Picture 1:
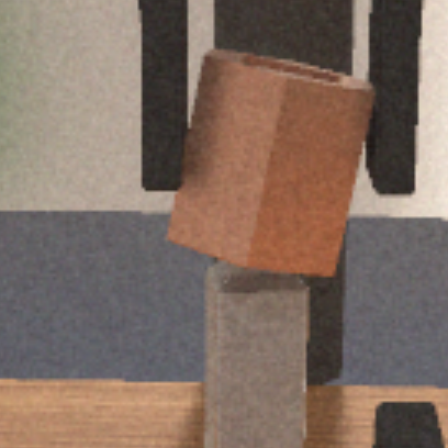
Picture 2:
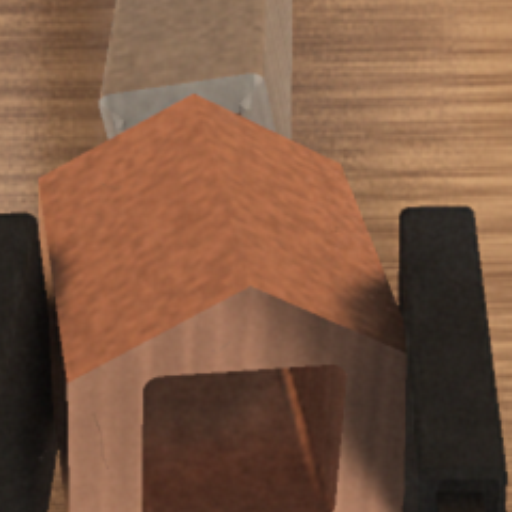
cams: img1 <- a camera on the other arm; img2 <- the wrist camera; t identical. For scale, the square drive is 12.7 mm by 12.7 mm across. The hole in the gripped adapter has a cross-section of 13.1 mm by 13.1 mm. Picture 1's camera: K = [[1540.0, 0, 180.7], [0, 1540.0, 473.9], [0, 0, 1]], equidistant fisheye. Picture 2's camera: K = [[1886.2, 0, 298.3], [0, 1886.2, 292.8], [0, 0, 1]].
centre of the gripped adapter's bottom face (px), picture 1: (253, 249)
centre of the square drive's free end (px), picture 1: (256, 266)
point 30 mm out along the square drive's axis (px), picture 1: (260, 50)
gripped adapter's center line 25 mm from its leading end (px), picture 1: (292, 69)
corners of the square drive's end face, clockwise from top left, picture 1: (214, 257), (287, 256), (300, 275), (224, 276)
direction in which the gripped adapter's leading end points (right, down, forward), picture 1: [-0.19, 0.92, 0.35]
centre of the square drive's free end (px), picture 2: (195, 169)
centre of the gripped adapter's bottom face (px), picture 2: (189, 243)
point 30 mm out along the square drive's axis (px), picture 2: (172, 430)
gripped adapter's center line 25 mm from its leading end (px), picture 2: (242, 451)
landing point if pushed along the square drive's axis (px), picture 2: (191, 216)
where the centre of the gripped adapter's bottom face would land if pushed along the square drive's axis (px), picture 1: (253, 274)

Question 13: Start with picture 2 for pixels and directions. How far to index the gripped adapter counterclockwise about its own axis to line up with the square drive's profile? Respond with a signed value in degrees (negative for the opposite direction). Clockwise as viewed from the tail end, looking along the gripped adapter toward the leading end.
13

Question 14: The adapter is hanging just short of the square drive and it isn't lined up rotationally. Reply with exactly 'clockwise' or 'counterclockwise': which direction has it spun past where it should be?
clockwise

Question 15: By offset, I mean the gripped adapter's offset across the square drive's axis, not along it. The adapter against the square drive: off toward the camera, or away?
away

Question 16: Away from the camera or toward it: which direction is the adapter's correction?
Toward the camera.

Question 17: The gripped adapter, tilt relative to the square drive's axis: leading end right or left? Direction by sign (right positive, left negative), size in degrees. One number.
-11

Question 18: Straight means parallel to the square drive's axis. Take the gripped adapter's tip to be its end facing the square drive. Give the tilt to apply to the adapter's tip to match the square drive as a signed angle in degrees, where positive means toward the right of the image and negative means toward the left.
+11°

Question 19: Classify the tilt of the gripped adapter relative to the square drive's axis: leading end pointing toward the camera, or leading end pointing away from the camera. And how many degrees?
away, 3°

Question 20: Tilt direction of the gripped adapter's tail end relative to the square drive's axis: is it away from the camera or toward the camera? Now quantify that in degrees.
toward, 3°

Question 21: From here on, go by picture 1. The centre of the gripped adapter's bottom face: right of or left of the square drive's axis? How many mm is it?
left, 0.5 mm
